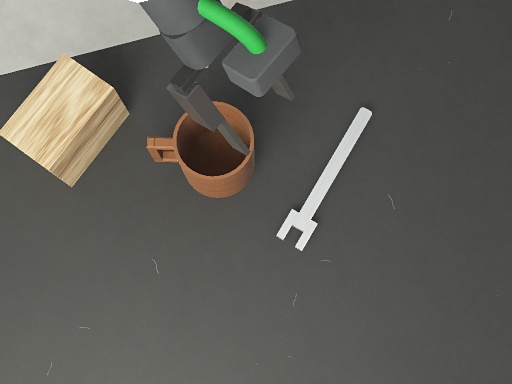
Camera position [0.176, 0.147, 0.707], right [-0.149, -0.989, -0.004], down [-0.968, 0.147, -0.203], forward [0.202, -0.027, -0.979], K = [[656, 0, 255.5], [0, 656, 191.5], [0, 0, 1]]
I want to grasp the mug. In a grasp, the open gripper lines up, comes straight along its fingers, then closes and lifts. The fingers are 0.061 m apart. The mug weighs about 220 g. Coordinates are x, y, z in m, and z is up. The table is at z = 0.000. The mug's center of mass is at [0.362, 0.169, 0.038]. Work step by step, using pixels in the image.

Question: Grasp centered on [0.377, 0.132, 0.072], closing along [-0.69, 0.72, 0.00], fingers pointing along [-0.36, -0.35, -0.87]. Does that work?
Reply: Open fingertips: [224, 148] and [261, 102]
Their height above the table: 0.072 m
Way in: clear.
The fingers overlap it by 0.026 m from their tips.
Width at the pads: 0.008 m
Once gripped, the pads press on it about 10° from head-on.
Weight: about 220 g
Center of mass: [210, 153]
The pads can hold that.
Answer: Yes.
